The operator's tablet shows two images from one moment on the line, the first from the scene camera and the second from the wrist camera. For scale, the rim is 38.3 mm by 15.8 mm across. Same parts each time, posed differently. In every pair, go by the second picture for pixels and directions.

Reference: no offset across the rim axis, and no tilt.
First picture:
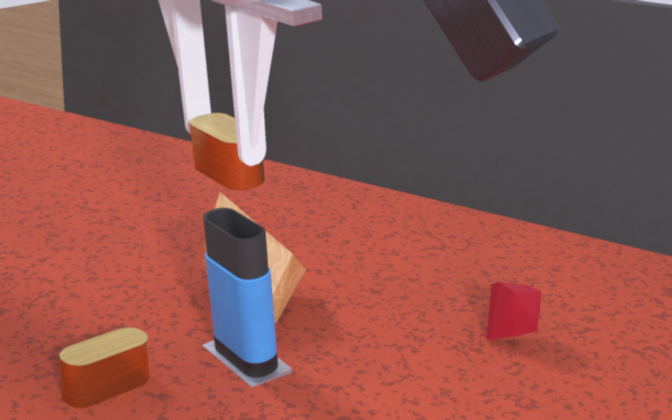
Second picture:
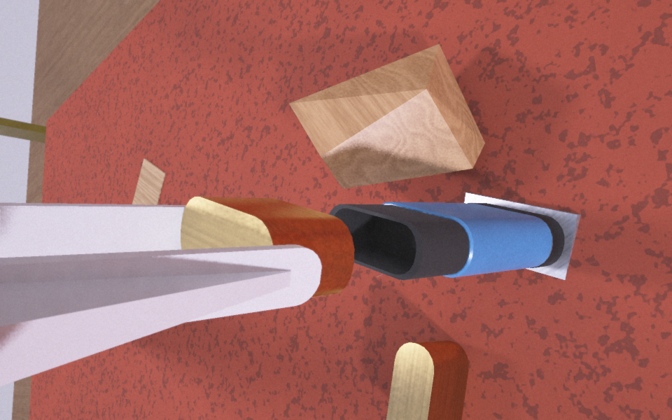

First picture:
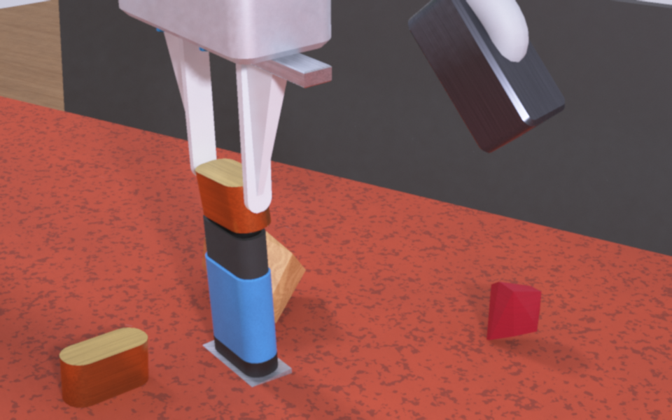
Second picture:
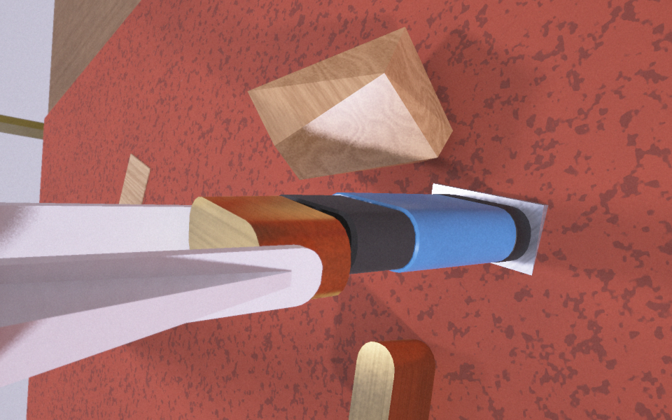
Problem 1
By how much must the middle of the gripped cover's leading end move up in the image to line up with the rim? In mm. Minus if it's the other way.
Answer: 2.5
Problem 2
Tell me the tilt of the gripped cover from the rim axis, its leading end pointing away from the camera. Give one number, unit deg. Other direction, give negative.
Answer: -5
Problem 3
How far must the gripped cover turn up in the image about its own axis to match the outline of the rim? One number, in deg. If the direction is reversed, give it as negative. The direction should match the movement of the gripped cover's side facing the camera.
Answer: 2
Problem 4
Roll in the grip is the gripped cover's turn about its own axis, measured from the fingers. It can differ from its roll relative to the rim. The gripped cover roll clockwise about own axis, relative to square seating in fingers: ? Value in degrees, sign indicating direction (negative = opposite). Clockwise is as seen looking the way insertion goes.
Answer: 1
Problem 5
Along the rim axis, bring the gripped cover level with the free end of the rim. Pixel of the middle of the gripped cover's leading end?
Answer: [320, 241]
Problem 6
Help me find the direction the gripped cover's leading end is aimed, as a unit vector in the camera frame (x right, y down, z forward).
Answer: [0.82, -0.03, 0.57]

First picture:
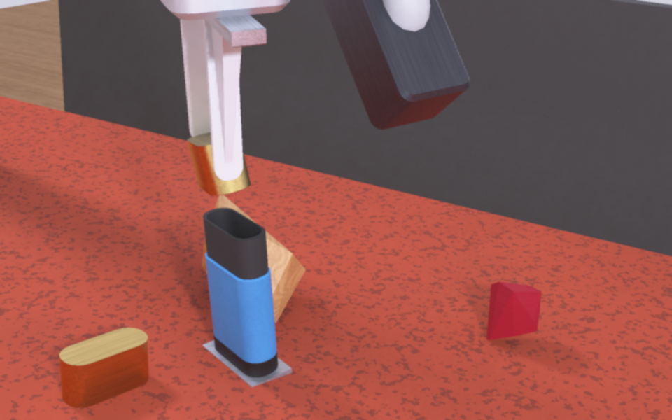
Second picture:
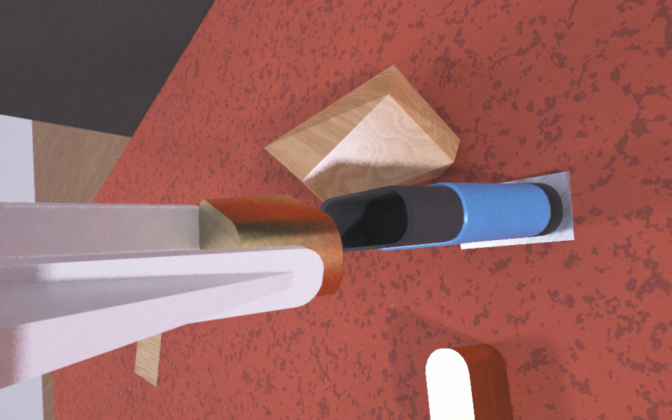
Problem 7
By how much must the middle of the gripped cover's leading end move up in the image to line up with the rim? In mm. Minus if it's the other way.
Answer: 4.2
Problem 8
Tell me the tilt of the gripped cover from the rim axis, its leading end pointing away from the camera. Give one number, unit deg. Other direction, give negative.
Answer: -16
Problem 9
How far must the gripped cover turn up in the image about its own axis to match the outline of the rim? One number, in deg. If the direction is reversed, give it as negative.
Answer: 17
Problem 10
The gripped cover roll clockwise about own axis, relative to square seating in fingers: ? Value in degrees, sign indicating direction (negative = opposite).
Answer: -1
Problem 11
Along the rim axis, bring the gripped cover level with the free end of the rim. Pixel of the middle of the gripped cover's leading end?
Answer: [368, 236]
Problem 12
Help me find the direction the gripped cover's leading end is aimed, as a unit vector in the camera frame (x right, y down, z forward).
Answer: [0.90, -0.07, 0.43]

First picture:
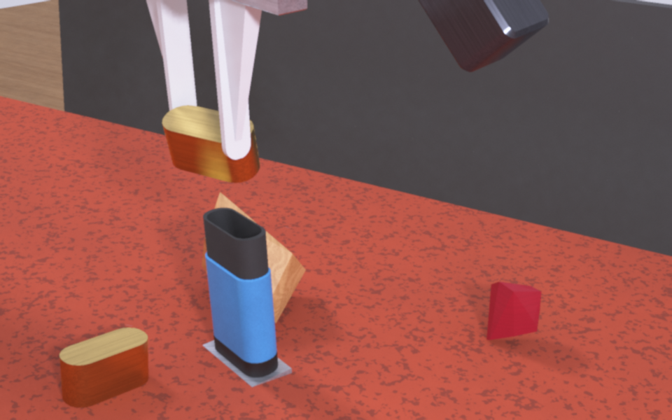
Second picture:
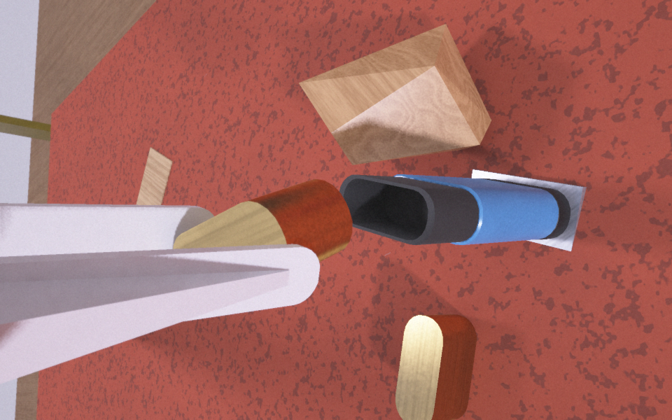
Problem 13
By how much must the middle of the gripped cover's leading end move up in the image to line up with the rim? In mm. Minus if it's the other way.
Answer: 5.5
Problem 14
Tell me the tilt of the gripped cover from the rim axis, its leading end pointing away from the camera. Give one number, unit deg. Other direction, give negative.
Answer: 9
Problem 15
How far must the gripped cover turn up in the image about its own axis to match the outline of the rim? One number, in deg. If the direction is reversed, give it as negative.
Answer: -27
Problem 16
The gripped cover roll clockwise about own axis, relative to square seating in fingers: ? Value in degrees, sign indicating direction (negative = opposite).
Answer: -26
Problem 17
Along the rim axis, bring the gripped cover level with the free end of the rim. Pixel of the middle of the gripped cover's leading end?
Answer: [377, 227]
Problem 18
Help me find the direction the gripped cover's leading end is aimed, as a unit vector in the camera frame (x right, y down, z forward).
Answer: [0.61, -0.25, 0.75]

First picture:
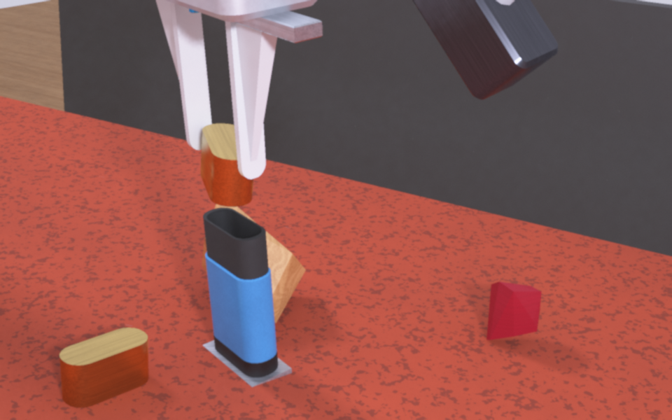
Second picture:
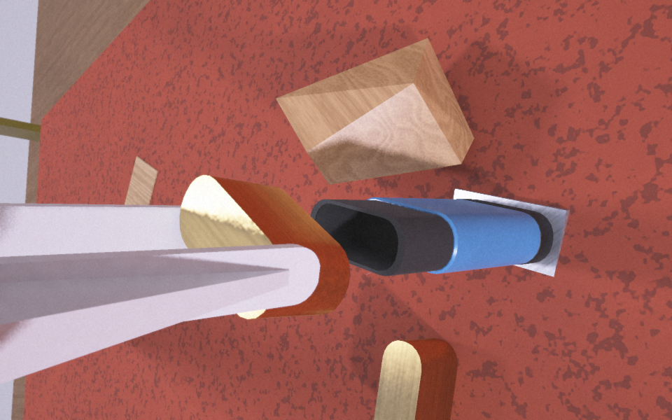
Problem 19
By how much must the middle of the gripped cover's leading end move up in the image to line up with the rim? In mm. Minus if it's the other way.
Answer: 2.4
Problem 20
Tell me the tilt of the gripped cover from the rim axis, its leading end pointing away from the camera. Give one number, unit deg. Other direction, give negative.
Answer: 6
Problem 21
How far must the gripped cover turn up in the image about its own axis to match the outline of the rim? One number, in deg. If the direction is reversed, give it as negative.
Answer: 21
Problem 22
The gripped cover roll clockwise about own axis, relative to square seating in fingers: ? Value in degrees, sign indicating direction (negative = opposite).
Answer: 21
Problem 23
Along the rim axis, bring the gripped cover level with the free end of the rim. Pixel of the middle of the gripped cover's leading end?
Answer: [351, 244]
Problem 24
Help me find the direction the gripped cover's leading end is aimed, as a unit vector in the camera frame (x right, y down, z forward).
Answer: [0.68, 0.09, 0.73]
